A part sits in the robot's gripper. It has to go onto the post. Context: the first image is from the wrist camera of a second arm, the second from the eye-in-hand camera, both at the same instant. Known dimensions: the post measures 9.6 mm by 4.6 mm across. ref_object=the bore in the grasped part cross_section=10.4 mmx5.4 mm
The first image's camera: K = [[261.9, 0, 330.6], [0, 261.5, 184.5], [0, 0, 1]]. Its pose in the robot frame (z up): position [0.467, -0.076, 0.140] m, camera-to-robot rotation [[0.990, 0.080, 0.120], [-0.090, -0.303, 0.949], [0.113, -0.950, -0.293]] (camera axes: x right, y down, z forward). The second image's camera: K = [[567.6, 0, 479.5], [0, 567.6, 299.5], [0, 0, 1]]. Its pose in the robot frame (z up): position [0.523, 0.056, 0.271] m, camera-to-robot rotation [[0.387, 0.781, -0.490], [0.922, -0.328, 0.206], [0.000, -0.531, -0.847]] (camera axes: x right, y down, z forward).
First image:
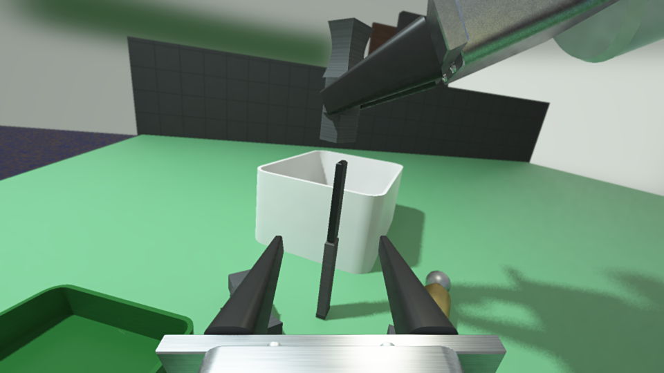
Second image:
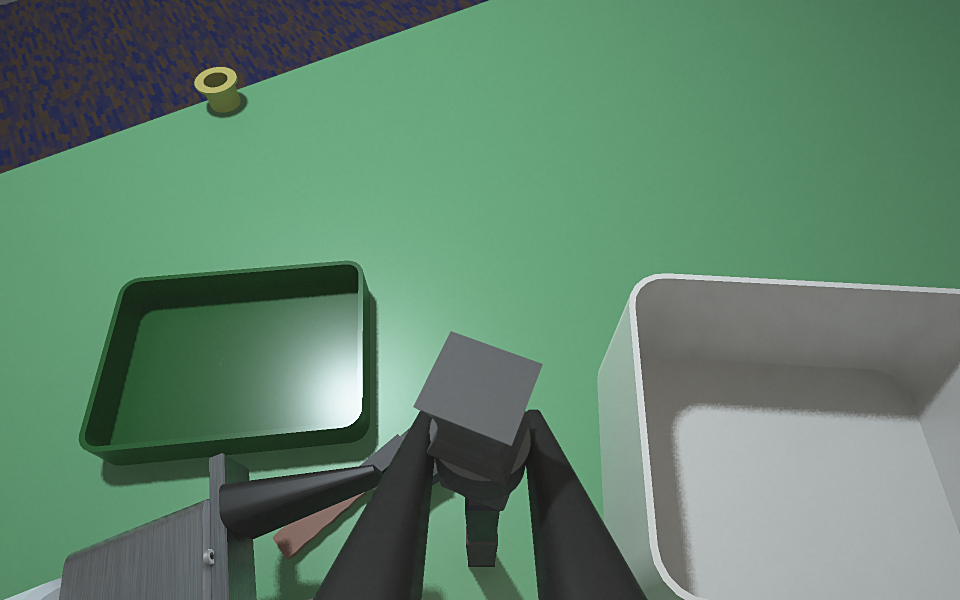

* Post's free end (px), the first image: [342, 161]
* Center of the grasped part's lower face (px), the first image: [337, 140]
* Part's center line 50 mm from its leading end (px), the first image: [349, 43]
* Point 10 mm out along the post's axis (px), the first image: [344, 143]
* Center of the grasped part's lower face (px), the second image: [480, 475]
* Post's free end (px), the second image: [482, 501]
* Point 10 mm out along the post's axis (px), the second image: [482, 492]
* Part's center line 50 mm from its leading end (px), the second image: [479, 403]
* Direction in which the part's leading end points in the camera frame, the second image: [0.00, 0.53, 0.85]
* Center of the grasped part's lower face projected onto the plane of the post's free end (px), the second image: [480, 486]
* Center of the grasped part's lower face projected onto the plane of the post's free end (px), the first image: [335, 160]
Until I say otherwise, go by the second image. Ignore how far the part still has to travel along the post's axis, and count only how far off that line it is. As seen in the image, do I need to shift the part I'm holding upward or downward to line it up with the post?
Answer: downward
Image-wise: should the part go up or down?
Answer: Down
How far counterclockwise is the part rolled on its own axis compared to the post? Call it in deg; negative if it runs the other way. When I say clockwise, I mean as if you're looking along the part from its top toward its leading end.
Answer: -22
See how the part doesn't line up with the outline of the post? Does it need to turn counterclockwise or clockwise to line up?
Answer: counterclockwise
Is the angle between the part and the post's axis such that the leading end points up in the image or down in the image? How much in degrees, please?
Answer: 0 deg
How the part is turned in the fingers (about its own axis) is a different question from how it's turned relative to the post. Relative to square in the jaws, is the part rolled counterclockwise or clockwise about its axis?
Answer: Clockwise
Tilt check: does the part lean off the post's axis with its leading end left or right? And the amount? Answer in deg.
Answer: 0 deg
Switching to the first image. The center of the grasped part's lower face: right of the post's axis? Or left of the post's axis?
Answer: Left
